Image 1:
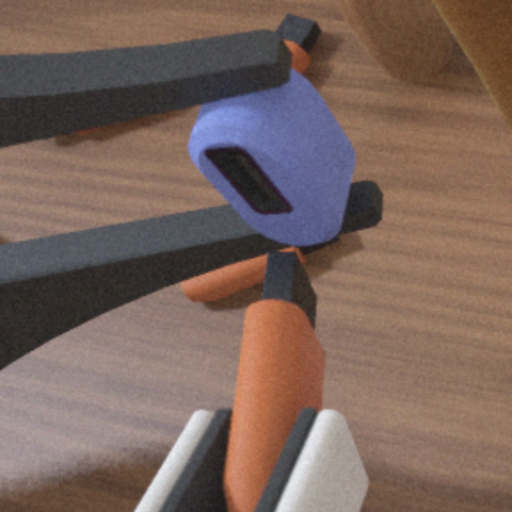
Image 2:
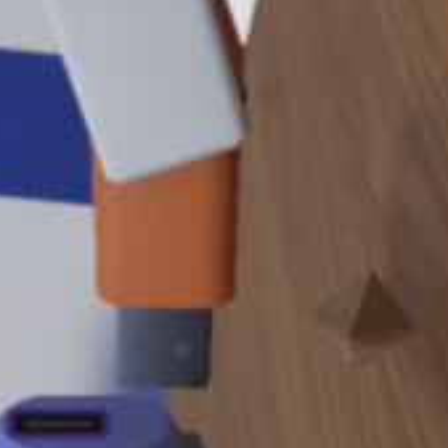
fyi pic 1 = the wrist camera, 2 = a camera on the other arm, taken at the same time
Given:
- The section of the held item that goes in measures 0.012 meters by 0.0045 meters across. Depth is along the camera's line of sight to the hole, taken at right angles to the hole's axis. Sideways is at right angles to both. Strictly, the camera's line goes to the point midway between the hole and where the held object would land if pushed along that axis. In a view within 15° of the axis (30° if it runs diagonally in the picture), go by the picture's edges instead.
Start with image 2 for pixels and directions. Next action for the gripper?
Swing the held item's tail end 3° to the right and 10° toward the viewer, pivoting on its tip. Twist it 13° anticlockwise, as seen from its tail end. Move the held item 14.3 mm to the left and 1.0 mm toward the viewer. Then push it straight in.
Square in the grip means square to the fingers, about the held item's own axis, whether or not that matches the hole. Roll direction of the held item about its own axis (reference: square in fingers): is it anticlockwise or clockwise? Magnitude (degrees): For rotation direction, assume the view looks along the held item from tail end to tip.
clockwise, 5°
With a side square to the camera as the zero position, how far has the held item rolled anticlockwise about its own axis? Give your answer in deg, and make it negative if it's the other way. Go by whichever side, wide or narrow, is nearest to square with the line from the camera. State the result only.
-7
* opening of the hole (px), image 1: [250, 182]
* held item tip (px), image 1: [293, 275]
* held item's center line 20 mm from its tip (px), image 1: [283, 374]
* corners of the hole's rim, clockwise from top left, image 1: [209, 153], [241, 150], [288, 208], [259, 210]
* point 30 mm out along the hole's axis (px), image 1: [201, 348]
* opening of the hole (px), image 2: [59, 423]
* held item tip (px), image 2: [164, 380]
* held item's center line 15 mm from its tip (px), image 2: [165, 274]
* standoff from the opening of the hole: 7.0 mm
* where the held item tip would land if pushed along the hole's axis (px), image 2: [161, 422]
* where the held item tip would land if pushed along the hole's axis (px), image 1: [302, 241]
